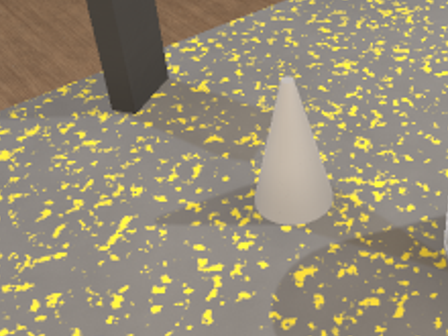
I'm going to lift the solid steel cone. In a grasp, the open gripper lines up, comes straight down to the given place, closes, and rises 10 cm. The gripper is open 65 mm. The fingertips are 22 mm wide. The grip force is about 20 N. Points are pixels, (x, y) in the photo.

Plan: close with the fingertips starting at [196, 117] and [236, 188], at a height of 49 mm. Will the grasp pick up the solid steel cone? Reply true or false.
false
